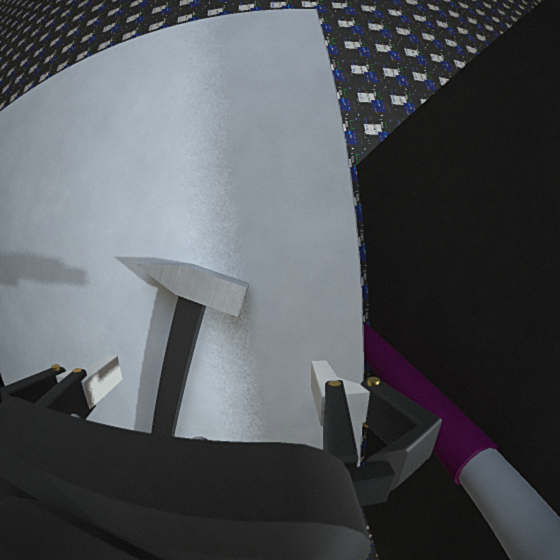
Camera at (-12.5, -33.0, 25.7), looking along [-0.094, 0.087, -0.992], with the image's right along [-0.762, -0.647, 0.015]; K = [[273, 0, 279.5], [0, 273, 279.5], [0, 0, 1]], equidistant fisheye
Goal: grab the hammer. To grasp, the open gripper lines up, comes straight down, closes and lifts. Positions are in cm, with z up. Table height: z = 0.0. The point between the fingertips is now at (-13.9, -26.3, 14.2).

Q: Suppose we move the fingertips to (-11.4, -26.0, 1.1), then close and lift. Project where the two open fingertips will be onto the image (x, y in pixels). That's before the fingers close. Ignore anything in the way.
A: (170, 295) and (271, 294)

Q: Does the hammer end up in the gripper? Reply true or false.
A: true

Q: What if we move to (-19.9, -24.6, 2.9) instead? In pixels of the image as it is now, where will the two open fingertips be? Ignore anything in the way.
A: (225, 369) and (331, 367)

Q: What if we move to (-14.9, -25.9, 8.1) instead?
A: (170, 345) and (307, 346)
